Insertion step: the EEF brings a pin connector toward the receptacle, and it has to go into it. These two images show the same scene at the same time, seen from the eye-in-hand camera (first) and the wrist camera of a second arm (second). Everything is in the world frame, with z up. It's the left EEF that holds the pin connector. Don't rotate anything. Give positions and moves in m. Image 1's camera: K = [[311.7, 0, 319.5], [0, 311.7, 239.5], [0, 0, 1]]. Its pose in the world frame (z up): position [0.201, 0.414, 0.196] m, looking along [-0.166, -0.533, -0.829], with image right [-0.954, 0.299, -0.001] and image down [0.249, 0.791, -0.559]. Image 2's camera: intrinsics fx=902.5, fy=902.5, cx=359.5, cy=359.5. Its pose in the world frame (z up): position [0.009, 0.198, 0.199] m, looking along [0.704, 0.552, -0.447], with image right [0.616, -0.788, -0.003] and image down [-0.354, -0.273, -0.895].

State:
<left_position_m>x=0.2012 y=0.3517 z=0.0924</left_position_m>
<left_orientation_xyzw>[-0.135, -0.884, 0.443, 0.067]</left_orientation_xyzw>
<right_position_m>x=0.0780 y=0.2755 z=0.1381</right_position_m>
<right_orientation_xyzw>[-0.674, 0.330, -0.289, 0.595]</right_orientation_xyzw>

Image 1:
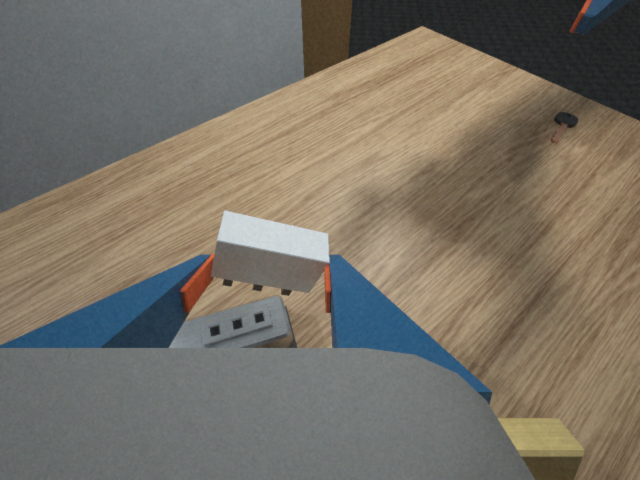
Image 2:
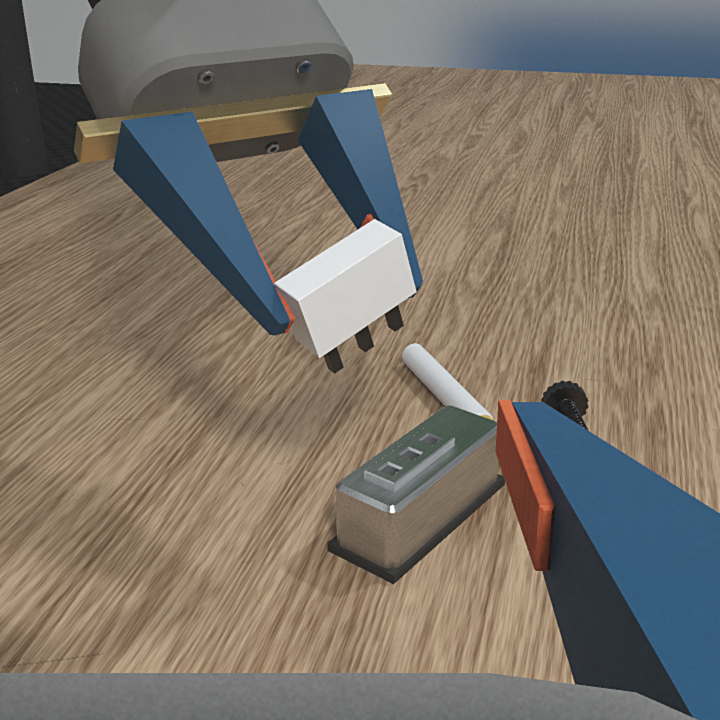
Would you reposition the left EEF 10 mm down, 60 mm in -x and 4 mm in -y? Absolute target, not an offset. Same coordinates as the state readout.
x=0.1412 y=0.3477 z=0.0824
